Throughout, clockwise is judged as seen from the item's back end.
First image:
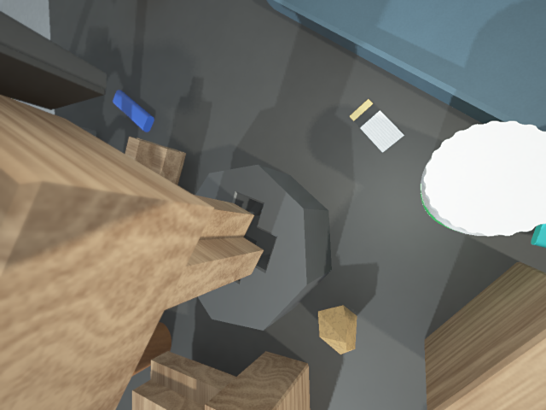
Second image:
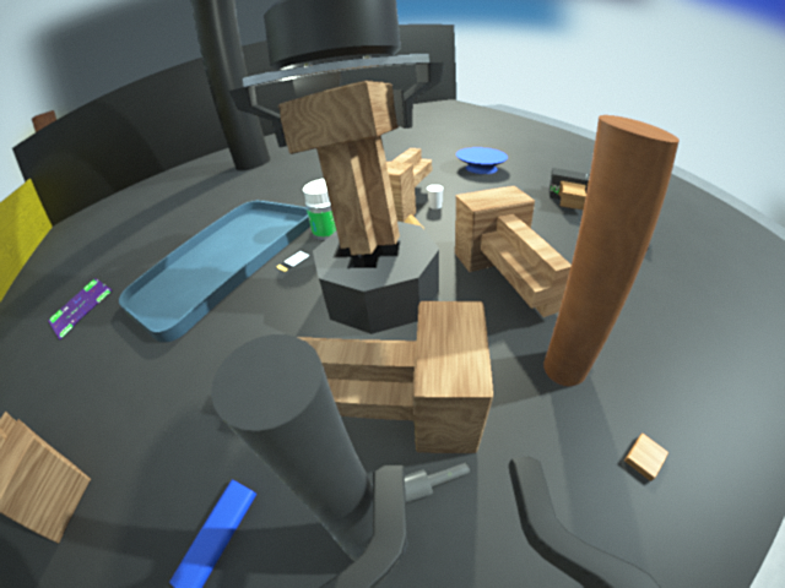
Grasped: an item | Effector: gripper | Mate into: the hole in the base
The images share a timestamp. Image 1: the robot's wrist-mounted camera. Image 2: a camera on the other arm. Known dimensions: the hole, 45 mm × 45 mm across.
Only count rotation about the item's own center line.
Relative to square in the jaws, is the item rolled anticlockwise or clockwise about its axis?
Clockwise
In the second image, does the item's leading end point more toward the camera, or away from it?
Away
